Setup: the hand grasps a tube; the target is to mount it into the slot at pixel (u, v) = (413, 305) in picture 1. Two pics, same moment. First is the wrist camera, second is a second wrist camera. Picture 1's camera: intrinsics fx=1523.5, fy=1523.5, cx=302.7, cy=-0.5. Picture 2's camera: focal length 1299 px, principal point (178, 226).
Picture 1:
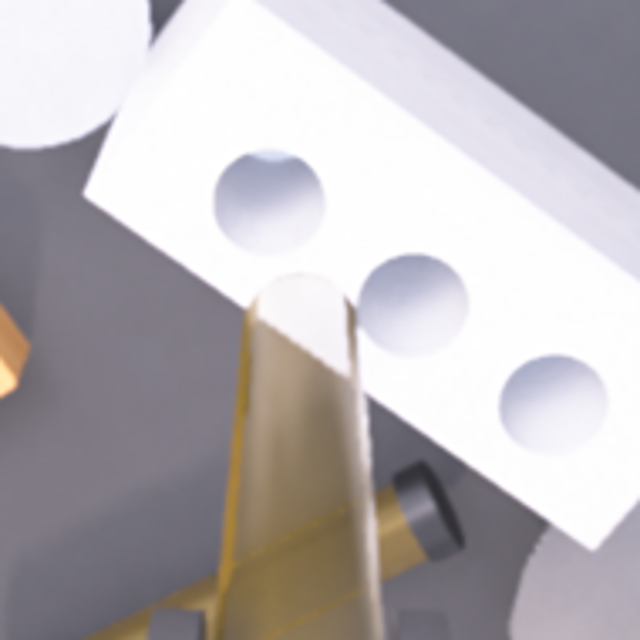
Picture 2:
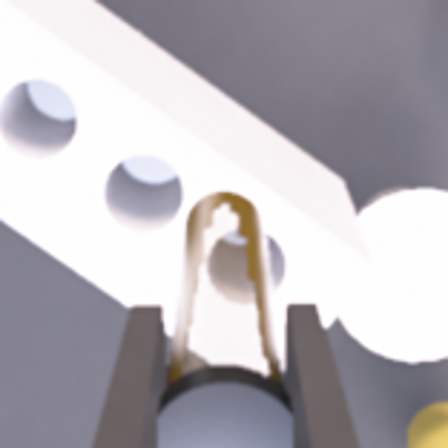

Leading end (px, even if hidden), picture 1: (300, 322)
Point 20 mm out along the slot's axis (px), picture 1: (425, 379)
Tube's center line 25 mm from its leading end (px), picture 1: (300, 427)
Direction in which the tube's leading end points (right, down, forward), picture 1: [0.00, -0.21, 0.98]
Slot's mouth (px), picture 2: (143, 193)
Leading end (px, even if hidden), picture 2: (224, 227)
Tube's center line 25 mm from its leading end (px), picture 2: (224, 272)
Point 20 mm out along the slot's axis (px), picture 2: (136, 224)
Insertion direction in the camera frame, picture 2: [0.03, -0.27, 0.96]
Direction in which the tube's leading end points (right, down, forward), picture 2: [0.03, -0.27, 0.96]
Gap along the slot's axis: 11.5 mm
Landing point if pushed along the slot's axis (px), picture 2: (223, 209)
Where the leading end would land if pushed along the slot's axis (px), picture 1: (300, 283)
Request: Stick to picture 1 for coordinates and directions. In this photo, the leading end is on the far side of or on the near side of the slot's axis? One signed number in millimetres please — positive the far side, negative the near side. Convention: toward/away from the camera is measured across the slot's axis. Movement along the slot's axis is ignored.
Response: -4.2
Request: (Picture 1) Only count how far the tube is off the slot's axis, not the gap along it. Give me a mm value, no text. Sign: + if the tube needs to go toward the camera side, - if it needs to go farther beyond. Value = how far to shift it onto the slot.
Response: -4.2
